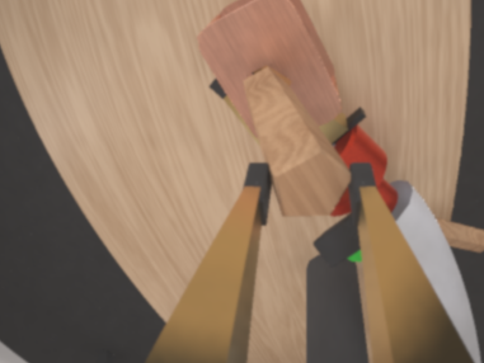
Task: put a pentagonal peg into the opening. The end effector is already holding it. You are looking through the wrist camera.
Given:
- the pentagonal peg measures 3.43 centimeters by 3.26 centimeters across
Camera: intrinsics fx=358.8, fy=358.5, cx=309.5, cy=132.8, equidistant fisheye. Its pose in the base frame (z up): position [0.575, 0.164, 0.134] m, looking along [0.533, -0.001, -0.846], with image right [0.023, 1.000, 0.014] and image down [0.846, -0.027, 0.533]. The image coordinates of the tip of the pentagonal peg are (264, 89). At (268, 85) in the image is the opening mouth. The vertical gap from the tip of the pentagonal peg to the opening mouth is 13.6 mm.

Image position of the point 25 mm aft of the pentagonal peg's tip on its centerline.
(269, 100)

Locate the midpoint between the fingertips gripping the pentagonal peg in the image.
(309, 175)

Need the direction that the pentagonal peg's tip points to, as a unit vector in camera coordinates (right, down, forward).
[-0.25, -0.40, 0.88]

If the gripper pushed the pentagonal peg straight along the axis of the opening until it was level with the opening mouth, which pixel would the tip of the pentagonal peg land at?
(266, 82)

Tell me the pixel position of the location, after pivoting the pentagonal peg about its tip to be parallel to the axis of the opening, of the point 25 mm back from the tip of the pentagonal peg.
(261, 105)

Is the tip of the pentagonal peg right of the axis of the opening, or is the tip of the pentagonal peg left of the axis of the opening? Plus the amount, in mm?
Left, 2 mm

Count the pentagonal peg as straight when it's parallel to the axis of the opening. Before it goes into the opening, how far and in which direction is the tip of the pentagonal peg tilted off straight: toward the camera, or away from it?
11° away from the camera

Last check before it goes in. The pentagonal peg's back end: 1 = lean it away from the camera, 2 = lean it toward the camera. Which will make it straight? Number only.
1

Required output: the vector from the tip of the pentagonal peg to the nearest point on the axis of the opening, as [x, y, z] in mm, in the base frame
[2.6, 1.4, 0.0]

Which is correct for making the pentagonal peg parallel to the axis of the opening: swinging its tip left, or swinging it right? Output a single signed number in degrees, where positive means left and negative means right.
-12

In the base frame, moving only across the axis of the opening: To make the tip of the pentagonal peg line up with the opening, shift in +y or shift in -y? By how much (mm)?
+y, 1 mm

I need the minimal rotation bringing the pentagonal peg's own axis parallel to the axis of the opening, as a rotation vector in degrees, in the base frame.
[14, 7, 0]

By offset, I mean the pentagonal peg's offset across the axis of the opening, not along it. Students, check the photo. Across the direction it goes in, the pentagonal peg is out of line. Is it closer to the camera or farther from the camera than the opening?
Closer

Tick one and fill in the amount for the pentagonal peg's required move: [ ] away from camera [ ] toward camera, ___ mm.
Away from camera, 2 mm

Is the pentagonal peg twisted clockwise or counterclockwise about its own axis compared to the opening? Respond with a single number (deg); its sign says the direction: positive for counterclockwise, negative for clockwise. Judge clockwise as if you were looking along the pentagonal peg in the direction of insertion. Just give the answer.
-1
